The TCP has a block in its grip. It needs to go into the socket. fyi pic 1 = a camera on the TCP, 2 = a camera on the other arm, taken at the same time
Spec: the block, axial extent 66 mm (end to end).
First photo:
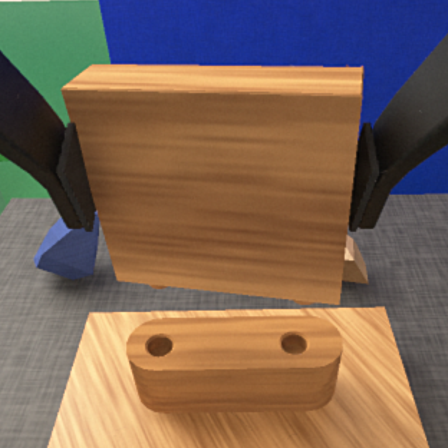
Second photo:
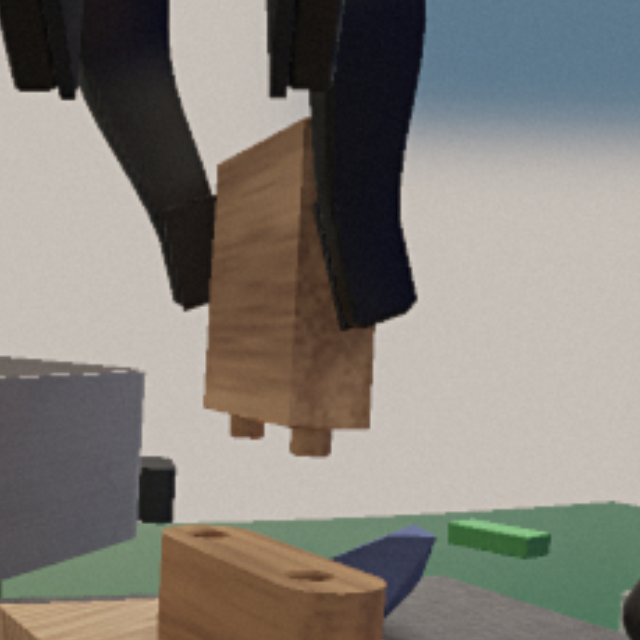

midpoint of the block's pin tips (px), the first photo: (230, 289)
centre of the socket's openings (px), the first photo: (227, 343)
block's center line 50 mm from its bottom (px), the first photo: (217, 143)
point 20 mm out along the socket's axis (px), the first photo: (224, 303)
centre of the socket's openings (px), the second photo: (255, 553)
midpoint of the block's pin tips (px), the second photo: (275, 446)
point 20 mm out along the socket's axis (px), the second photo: (261, 464)
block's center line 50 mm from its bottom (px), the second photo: (288, 219)
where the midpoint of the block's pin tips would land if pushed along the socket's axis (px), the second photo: (268, 554)
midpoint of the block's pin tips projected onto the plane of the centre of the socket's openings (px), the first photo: (233, 339)
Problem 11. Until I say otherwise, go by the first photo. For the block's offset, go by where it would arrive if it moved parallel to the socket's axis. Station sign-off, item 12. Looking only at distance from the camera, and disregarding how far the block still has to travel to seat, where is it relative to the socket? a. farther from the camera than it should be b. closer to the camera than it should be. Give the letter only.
a
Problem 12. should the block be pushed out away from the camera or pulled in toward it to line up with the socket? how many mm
pulled in toward the camera, 2 mm
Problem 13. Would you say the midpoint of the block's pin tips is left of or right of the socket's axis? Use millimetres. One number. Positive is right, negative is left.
2
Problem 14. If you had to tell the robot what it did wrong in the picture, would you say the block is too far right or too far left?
I'd say it's too far right.
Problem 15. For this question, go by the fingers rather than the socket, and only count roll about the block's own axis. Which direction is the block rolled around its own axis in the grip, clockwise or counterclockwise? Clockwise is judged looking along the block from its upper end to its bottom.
clockwise
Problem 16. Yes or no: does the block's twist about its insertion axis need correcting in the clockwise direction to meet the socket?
No
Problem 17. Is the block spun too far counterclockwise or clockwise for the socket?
Clockwise
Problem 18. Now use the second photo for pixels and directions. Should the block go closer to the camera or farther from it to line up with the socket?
Farther
